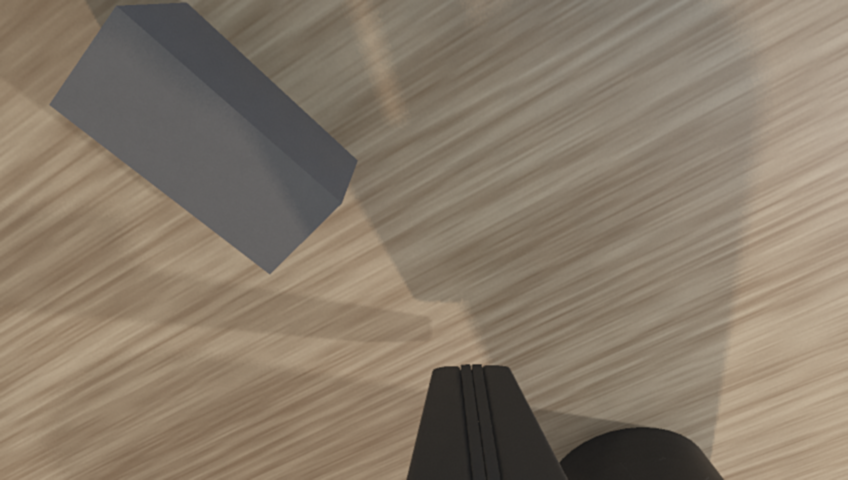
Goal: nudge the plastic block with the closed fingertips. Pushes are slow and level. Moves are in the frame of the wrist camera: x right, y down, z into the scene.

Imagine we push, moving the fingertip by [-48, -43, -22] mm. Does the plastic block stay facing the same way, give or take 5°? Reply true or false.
false

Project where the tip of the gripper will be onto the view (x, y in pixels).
[240, 187]

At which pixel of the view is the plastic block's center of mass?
[227, 137]

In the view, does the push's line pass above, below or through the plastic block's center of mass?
Below it
